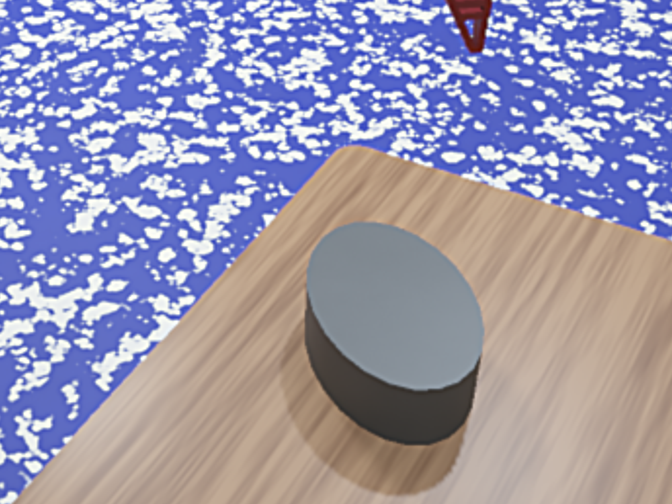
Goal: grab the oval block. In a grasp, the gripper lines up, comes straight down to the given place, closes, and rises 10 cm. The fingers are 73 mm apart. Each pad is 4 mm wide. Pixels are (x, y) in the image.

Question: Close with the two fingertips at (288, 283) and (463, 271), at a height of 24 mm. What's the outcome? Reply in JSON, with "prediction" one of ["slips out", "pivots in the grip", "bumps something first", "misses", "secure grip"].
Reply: {"prediction": "secure grip"}
